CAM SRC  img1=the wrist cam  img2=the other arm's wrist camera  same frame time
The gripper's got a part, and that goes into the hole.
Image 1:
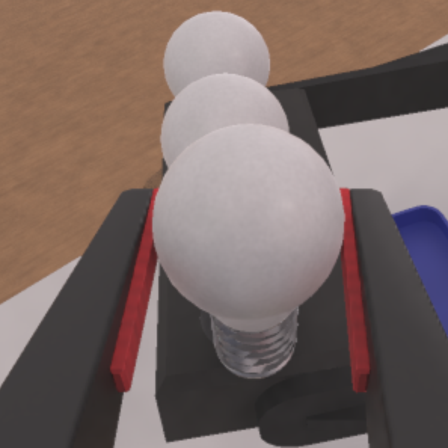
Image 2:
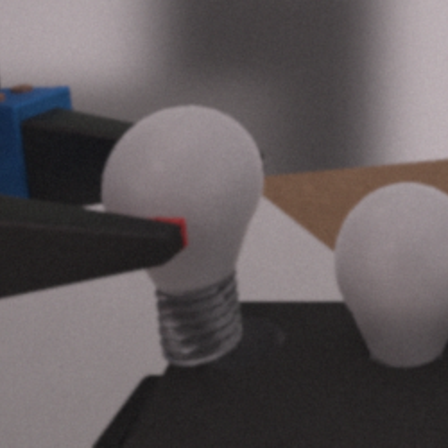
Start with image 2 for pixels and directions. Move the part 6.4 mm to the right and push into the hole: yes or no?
No. Swing the part's back end 3.9 deg to the right, pivoting on its leading end. Then make that move, and slide it straight in.
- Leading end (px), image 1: [255, 340]
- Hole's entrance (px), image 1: [244, 311]
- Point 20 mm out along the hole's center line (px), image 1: [237, 230]
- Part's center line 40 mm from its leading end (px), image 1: [246, 166]
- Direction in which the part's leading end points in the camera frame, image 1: [0.00, 0.81, 0.59]
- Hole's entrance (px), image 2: [240, 341]
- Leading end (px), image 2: [202, 343]
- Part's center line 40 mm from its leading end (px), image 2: [179, 126]
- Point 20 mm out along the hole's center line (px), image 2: [238, 236]
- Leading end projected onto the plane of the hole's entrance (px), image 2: [202, 346]
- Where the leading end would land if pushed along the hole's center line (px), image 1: [255, 342]
